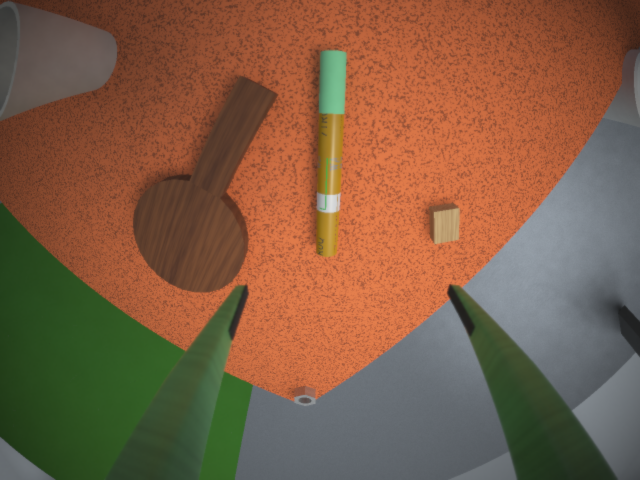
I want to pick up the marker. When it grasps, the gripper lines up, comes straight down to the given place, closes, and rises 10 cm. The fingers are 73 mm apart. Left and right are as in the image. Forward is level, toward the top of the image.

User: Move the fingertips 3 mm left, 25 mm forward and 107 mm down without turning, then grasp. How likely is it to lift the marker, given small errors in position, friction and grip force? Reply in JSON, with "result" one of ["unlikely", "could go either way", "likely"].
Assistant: {"result": "likely"}

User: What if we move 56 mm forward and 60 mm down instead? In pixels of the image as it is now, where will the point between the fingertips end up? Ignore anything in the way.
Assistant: [345, 114]

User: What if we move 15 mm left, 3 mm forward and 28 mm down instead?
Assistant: [310, 244]
